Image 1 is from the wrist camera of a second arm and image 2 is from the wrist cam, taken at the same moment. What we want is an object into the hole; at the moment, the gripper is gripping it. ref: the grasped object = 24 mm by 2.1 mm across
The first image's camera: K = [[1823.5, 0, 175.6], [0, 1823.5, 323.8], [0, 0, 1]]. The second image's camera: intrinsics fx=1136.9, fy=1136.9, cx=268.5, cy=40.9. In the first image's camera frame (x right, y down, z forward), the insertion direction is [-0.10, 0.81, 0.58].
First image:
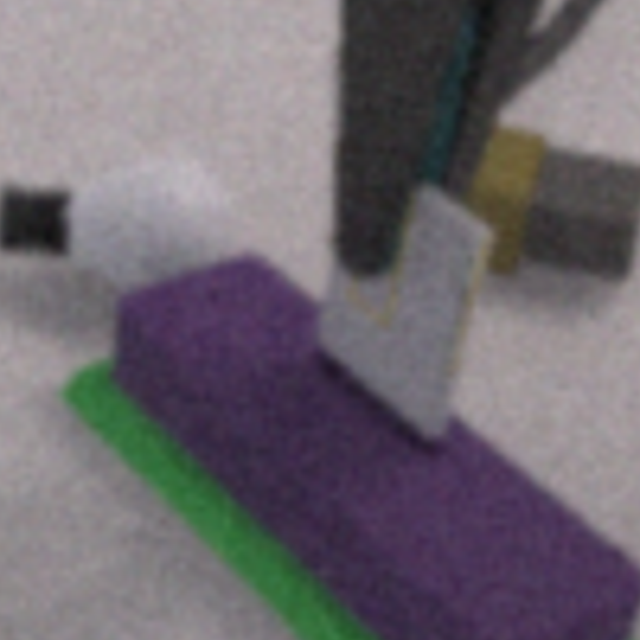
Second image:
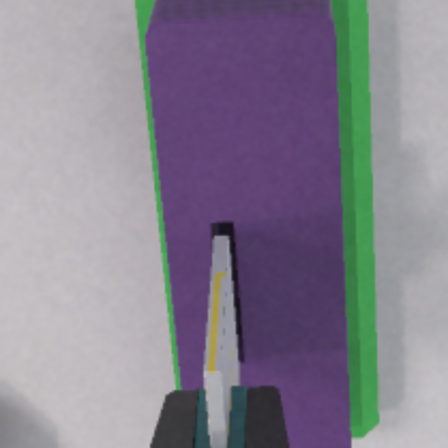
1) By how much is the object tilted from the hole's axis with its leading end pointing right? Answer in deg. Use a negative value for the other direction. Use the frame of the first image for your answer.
0
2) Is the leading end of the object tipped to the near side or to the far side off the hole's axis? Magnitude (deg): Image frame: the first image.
0°
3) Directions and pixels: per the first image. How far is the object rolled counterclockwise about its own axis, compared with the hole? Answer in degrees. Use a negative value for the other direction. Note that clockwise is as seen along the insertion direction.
0
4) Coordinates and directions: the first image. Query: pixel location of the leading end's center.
(377, 386)
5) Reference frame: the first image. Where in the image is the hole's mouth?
(373, 401)
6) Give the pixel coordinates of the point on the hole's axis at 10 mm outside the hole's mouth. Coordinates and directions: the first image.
(385, 342)
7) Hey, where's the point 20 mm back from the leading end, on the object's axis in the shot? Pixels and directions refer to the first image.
(404, 264)
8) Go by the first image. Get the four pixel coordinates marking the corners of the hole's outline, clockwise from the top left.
(305, 355), (323, 349), (444, 450), (425, 458)
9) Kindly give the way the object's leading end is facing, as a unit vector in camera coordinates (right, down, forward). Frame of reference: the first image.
[-0.11, 0.80, 0.59]
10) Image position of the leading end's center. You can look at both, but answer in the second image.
(227, 304)
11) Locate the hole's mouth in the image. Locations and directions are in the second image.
(228, 295)
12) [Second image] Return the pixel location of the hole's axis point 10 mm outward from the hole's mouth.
(226, 334)
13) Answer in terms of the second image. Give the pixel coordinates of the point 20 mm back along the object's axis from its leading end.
(222, 390)
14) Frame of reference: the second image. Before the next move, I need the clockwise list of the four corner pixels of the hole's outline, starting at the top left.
(211, 223), (233, 222), (244, 363), (223, 364)
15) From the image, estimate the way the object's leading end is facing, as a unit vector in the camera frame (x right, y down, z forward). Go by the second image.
[-0.01, -0.35, 0.94]
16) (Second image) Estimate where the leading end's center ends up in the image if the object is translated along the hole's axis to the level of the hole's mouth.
(227, 294)
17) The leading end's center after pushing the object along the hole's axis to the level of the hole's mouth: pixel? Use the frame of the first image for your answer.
(374, 402)
